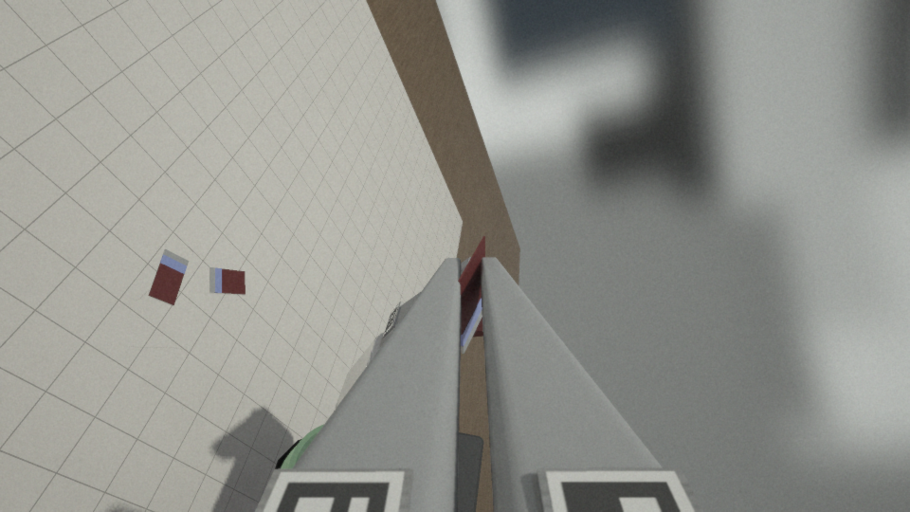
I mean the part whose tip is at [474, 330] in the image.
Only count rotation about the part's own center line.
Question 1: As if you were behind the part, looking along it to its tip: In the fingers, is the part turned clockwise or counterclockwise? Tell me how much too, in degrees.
clockwise, 23 degrees
